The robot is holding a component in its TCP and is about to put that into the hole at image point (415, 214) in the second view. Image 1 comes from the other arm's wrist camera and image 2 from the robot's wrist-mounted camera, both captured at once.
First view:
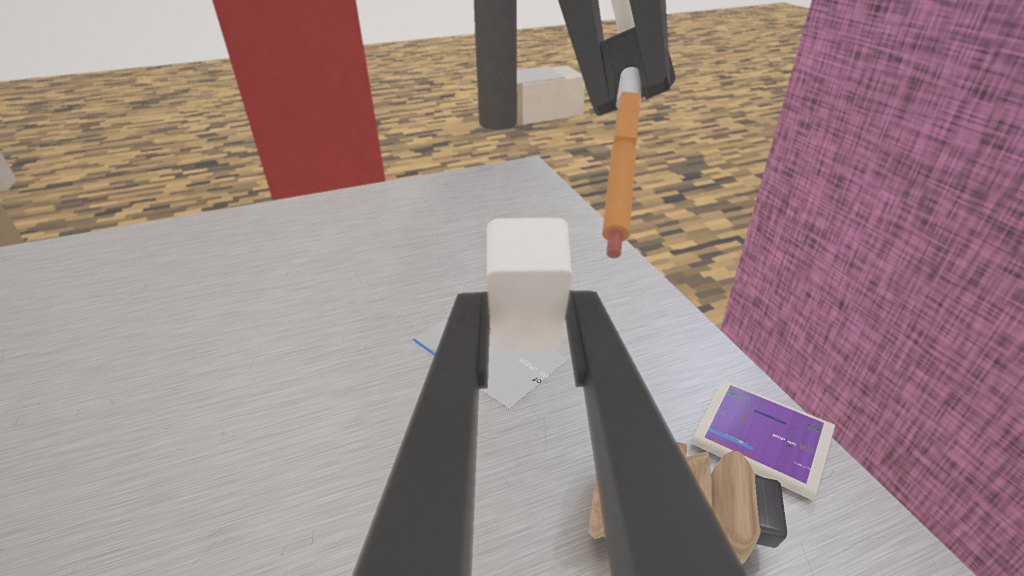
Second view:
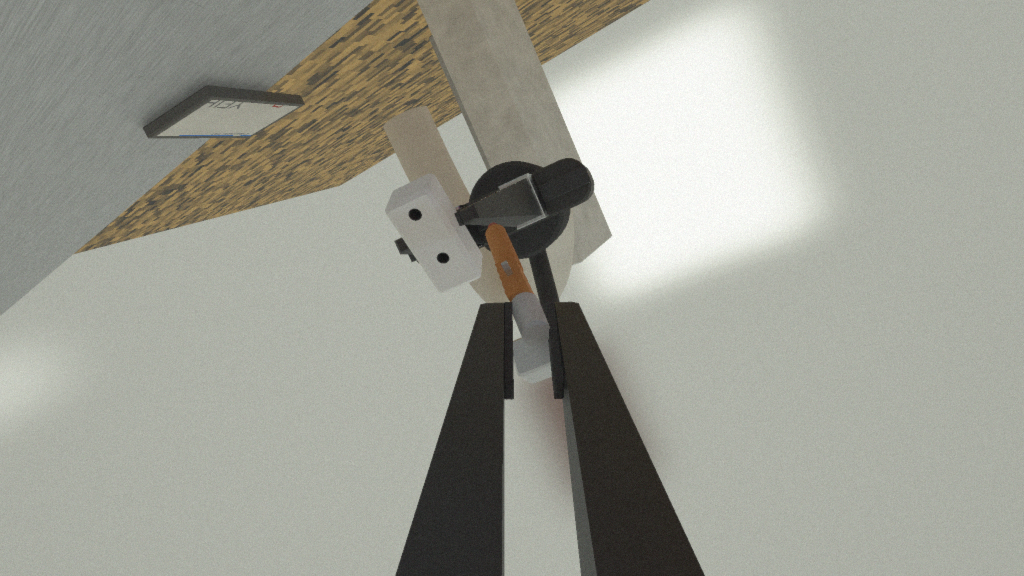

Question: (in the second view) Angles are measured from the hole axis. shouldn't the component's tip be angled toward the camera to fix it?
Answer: yes
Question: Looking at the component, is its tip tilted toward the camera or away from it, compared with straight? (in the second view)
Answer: away
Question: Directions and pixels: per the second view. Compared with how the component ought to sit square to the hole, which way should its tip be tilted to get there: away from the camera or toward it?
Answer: Toward it
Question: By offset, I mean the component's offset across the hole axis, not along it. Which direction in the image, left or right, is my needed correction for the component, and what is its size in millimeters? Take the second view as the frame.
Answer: Left, 28.2 mm
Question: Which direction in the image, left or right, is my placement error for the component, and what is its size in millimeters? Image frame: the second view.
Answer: Right, 28.2 mm
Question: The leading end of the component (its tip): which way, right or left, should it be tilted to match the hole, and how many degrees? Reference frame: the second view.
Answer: Right, 7°
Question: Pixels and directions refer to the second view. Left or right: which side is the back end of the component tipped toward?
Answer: Right
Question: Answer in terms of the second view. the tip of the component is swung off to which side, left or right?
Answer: left
